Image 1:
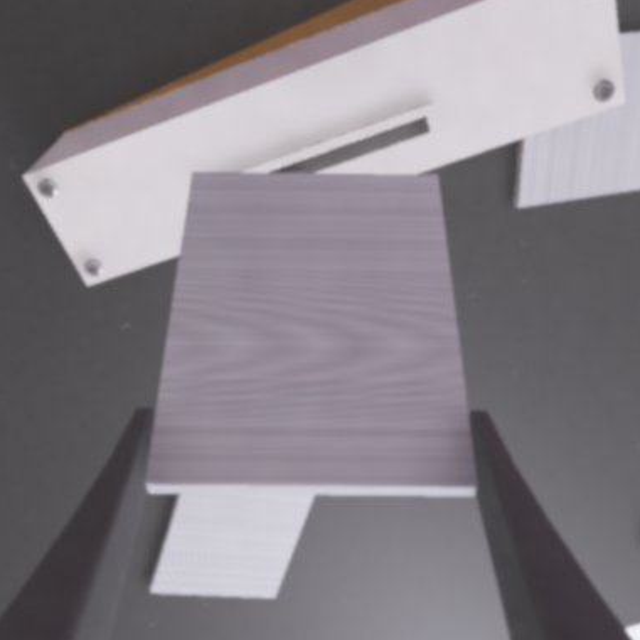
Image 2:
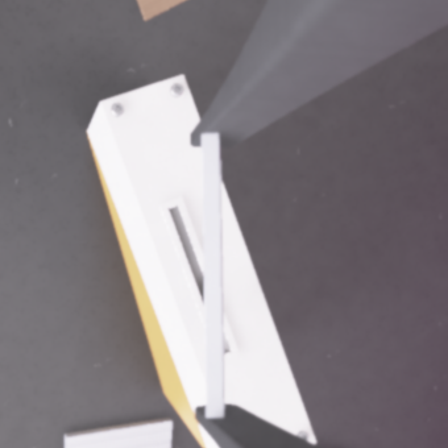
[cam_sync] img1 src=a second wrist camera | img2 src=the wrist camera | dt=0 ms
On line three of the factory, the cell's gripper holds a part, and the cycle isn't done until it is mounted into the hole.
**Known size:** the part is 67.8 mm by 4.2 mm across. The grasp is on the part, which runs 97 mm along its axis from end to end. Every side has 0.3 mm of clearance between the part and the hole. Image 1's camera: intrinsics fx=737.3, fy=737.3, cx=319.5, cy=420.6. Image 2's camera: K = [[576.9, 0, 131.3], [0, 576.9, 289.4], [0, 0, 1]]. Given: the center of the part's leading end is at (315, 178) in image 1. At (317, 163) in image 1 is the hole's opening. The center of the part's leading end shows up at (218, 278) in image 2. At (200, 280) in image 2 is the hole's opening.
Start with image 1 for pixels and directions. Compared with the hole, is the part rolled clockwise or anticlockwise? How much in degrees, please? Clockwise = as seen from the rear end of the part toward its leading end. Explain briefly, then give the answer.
Across its leading end, its midline runs from (193, 177) to (436, 180)
Matched to the hole, that would run from (205, 210) to (435, 144)
So it's rolled about 20° clockwise
Final answer: clockwise, 20°

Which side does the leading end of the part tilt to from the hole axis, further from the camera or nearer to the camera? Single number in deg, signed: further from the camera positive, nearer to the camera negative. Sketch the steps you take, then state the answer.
Leading end at (315, 178)
50 mm back along its center line: (313, 315)
If it were straight, that would be at (313, 253)
The difference has a component of 68.3 px further from the camera
At about 3.93 px/mm, that's 68.3 / 3.93 = 17.4 mm
Its rear end leans asin(17.4 / 50) = 20° that way, so its leading end points nearer to the camera
Final answer: -20

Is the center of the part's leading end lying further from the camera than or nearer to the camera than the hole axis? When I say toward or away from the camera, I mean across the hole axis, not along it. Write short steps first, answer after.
Image 1: leading end at (315, 178), hole at (317, 163)
Image 2: leading end at (218, 278), hole at (200, 280)
Let g be the gap along the axis, d the offset away from image 1's camera, and s the offset to the right in image 1
s ≈ -0.6 mm
In image 1 it looks 4.1 mm out along the axis: 0.3 g + 0.95 d = 4.1
In image 2 it looks 7.1 mm out along the axis: 0.31 g - 0.95 d - 0.02 s = 7.1
Solving: g = 18.3 mm, d = -1.5 mm
Final answer: nearer
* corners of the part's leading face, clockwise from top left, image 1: (192, 171), (437, 174), (435, 186), (194, 183)
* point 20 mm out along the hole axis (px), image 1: (317, 185)
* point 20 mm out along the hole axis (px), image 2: (215, 280)
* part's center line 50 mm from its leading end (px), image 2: (216, 277)
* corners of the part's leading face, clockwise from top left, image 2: (211, 195), (221, 194), (224, 362), (214, 362)
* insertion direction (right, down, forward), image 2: [-0.19, 0.00, 0.98]
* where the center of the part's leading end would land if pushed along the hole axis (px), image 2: (203, 279)
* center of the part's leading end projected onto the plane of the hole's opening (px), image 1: (315, 158)
